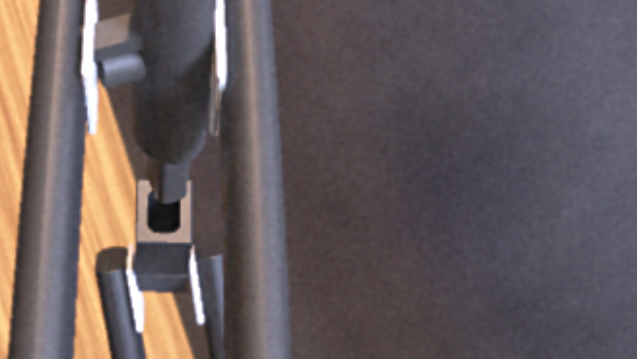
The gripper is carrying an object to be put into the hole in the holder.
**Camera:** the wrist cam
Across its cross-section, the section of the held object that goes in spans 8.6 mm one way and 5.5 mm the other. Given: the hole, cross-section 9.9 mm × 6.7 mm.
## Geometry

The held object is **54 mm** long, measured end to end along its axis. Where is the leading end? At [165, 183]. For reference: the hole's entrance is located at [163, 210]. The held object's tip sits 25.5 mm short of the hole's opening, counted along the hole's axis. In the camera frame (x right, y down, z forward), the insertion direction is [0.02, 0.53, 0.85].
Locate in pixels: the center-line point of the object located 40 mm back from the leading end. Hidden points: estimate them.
[172, 21]
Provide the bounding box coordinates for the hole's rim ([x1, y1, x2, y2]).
[146, 188, 180, 233]
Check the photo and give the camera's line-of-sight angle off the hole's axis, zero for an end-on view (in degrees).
25 deg
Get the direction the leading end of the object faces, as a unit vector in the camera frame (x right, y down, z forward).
[0.01, 0.63, 0.77]
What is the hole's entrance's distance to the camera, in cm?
19.3 cm
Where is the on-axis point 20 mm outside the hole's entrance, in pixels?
[165, 163]
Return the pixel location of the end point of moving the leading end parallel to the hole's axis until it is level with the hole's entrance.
[162, 242]
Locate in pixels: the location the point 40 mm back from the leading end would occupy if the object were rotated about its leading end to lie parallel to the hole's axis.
[170, 49]
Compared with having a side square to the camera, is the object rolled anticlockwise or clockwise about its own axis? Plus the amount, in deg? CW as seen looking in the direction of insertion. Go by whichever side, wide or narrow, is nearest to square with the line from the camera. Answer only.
Anticlockwise, 23 deg
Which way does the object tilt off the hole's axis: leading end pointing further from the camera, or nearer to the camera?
Nearer
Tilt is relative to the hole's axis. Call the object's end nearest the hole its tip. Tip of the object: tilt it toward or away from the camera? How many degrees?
Away, 7°
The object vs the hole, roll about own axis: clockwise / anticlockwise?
Anticlockwise
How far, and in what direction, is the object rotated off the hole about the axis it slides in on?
21 degrees counterclockwise
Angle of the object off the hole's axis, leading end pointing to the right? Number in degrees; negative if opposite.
0
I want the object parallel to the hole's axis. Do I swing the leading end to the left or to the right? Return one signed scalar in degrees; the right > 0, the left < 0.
0
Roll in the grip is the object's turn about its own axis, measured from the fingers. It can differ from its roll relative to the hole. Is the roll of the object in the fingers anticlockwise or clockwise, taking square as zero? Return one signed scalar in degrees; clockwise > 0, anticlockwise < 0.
-21
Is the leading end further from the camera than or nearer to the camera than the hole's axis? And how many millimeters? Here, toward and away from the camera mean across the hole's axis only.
Nearer, 6.9 mm
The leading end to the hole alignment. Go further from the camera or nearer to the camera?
Further
